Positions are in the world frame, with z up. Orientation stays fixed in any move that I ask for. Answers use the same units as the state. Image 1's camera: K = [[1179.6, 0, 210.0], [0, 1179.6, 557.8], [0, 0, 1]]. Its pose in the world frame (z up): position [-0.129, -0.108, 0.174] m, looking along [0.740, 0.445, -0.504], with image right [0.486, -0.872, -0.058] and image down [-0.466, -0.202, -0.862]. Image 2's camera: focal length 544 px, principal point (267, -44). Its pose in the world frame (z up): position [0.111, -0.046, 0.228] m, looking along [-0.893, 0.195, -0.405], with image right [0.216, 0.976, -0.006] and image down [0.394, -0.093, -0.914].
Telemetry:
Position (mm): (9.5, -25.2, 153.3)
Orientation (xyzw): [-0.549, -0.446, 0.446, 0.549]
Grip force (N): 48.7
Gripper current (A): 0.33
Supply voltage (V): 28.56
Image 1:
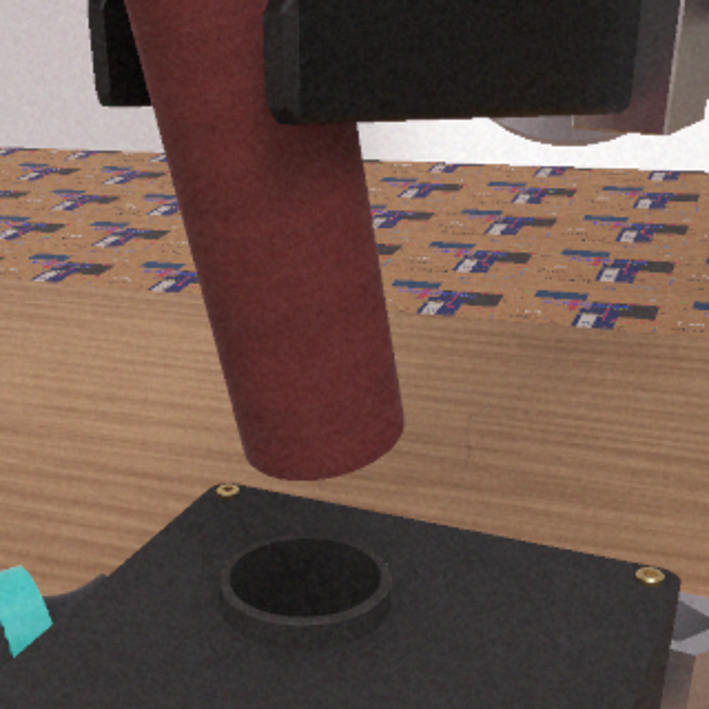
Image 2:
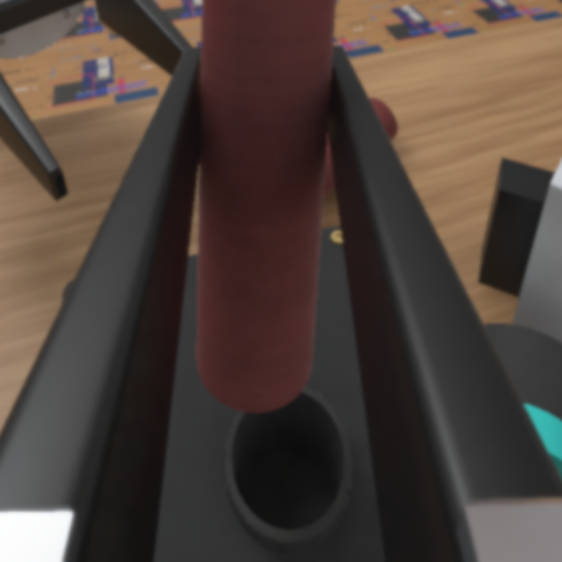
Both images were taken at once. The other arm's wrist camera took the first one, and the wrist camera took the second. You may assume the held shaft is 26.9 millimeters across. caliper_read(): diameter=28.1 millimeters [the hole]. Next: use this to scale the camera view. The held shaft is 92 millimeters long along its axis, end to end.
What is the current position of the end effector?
(9.5, -25.2, 153.3)
